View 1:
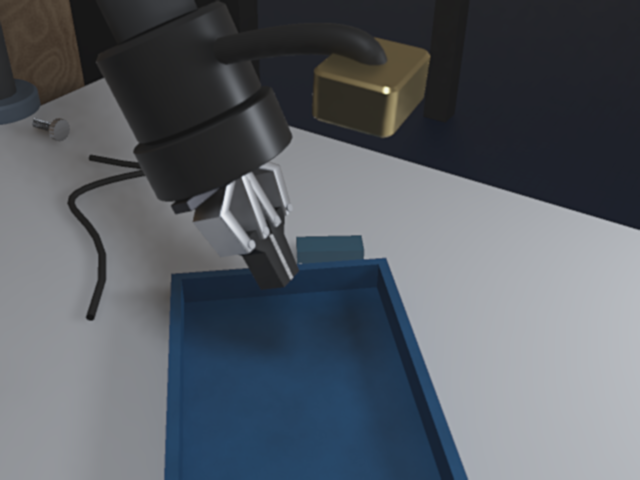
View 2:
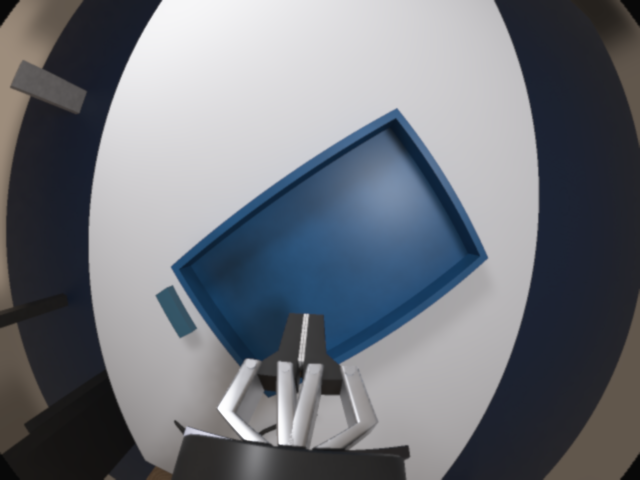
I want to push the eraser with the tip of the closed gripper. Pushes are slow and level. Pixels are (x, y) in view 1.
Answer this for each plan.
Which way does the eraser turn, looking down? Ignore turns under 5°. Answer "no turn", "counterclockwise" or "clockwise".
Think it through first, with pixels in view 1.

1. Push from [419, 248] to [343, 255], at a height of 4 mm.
Center of mass: [329, 249]
Looking along the push, its line passes 8 mm left of the center of mass.
Pushing on the left turns it clockwise.
Answer: clockwise
